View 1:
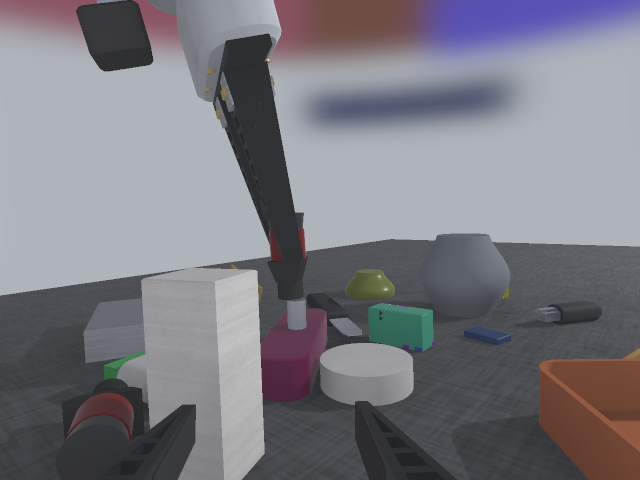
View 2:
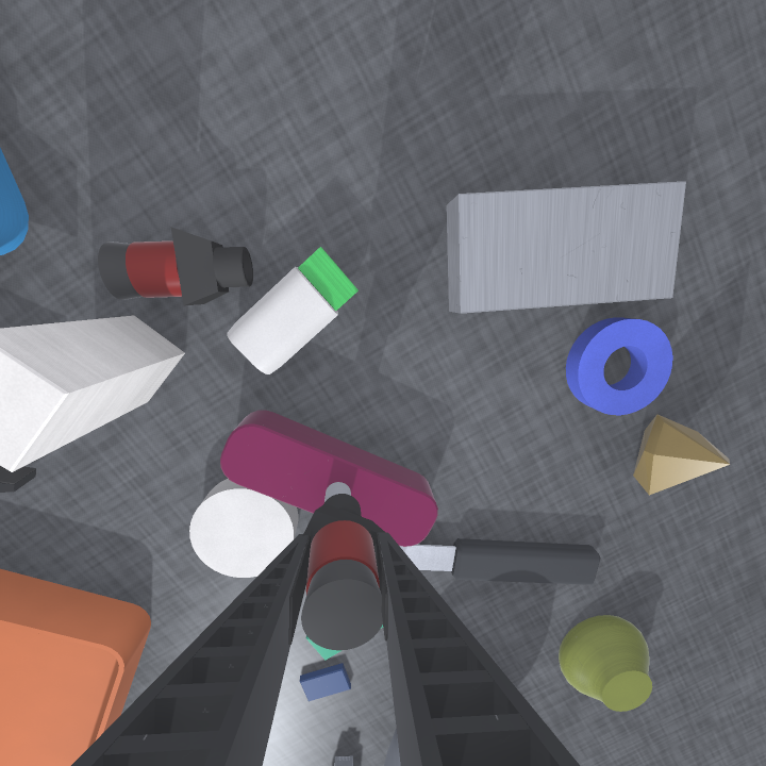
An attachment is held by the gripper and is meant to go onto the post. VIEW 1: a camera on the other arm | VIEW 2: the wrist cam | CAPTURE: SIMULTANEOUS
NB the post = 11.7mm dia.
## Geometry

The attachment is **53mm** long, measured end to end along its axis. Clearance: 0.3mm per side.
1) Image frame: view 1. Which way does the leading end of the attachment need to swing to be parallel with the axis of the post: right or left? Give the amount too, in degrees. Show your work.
Leading end at (291, 297)
10 mm back along its center line: (290, 281)
If it were straight, that would be at (290, 281)
The difference has a component of 0.5 px left
At about 1.59 px/mm, that's 0.5 / 1.59 = 0.3 mm
Its tail end leans asin(0.3 / 10) = 2° that way, so its leading end points right
Answer: 2° left
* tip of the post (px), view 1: (296, 299)
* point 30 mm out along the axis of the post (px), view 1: (294, 251)
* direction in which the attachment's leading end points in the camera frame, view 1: [0.06, 1.00, 0.02]
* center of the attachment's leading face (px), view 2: (341, 510)
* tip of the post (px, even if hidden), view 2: (336, 515)
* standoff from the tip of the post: 0.8 mm
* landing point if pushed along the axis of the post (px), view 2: (341, 509)
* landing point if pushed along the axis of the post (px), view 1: (291, 298)
